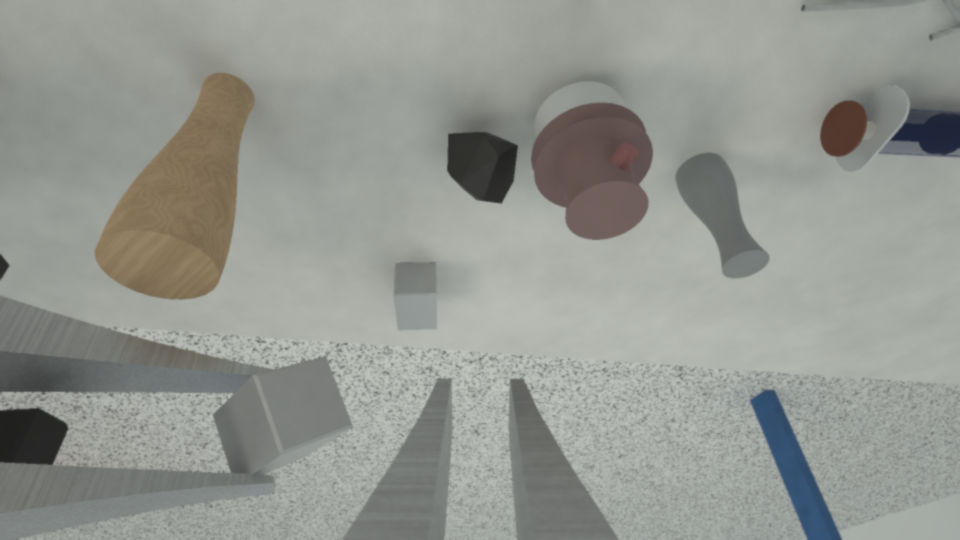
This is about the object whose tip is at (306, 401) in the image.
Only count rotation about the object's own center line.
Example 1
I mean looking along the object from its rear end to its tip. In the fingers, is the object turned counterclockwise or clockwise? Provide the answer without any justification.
clockwise
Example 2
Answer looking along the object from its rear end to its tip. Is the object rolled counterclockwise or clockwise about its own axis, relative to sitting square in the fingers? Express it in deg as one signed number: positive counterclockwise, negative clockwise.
-30
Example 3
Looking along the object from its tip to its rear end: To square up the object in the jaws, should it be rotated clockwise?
yes
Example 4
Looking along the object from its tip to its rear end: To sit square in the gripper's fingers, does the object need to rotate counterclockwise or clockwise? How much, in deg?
30 degrees clockwise
